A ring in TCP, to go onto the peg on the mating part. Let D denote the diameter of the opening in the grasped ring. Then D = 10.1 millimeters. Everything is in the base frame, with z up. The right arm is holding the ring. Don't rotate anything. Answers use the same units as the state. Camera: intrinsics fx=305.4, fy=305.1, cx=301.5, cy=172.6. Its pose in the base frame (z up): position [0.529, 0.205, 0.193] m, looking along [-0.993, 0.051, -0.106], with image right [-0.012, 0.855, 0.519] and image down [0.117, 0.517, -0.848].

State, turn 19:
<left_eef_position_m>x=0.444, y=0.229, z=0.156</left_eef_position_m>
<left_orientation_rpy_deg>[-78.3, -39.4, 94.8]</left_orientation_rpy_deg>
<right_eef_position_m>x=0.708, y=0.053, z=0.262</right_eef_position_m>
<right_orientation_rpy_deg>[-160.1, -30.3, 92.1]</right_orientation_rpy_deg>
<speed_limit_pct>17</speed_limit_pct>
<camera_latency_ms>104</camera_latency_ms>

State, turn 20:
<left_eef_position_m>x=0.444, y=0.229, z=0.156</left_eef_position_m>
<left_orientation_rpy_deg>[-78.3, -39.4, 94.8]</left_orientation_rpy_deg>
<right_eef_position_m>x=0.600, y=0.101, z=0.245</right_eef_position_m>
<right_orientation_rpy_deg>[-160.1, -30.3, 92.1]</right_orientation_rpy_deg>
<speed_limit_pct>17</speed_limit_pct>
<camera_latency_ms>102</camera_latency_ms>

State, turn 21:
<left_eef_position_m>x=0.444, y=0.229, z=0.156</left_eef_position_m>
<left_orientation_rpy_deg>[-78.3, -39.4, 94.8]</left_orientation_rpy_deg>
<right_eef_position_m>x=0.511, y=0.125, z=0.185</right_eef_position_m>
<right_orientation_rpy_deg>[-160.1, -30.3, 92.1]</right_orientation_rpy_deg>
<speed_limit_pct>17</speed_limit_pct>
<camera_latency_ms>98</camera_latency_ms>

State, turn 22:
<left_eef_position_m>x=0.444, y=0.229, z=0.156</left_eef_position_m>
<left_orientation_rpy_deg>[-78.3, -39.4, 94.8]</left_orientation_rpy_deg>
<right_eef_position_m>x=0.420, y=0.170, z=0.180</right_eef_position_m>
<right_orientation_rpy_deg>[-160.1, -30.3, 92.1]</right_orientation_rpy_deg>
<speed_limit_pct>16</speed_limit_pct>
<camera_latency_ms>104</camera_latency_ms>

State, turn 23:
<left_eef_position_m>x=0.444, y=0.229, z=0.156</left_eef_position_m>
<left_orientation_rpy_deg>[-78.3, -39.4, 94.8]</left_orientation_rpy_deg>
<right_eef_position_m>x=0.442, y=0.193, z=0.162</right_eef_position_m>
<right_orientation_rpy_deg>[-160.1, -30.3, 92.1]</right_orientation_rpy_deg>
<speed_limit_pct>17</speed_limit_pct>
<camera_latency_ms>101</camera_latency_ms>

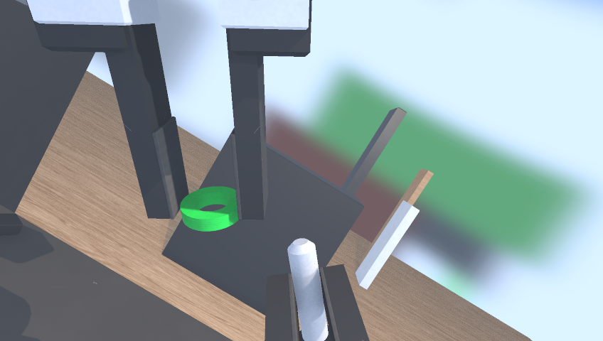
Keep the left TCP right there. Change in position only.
x=0.000, y=0.000, z=0.000
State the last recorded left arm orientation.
[-78.3, -39.4, 94.8]
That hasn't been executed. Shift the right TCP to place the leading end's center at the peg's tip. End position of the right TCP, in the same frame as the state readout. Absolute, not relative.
x=0.446, y=0.219, z=0.169
